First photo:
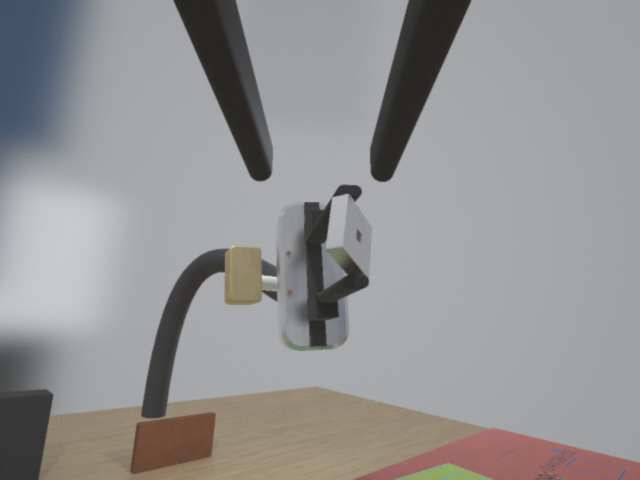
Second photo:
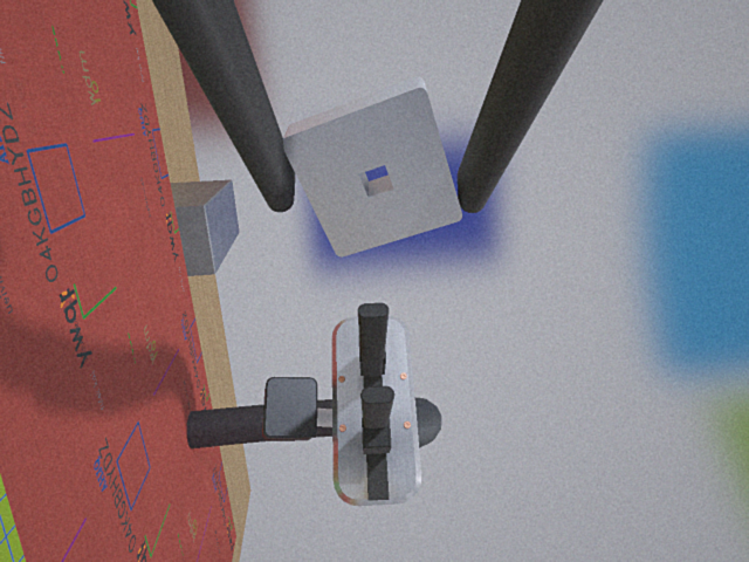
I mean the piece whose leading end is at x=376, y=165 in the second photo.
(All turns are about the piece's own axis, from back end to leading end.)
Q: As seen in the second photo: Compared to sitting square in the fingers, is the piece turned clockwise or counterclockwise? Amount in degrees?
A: Counterclockwise, 20°

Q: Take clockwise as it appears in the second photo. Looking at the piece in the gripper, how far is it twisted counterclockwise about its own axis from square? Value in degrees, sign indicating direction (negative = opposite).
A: 20
